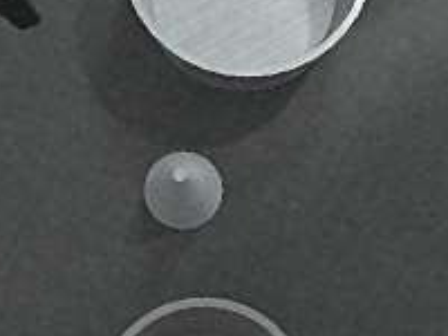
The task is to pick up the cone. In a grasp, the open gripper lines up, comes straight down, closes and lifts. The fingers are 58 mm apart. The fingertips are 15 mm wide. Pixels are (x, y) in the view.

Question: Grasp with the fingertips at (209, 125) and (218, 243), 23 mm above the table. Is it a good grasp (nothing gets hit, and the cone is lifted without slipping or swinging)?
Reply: No
